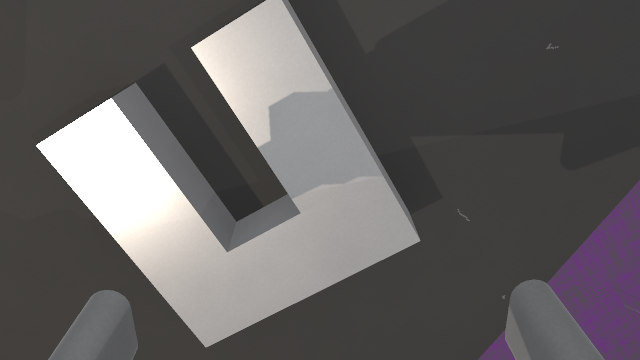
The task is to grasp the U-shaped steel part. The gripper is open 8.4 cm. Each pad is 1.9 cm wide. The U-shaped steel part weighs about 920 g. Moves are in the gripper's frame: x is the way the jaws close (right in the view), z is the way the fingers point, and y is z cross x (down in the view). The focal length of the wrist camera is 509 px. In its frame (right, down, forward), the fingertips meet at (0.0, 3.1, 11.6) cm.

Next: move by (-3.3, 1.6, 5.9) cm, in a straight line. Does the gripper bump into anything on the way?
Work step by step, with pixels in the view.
Path of the gripper's tip: (321, 317) to (224, 249)
Height above the table: 6.8 cm to 0.9 cm
After 5.5 cm, a finger hits the U-shaped steel part at (394, 239).
Answer: Yes.
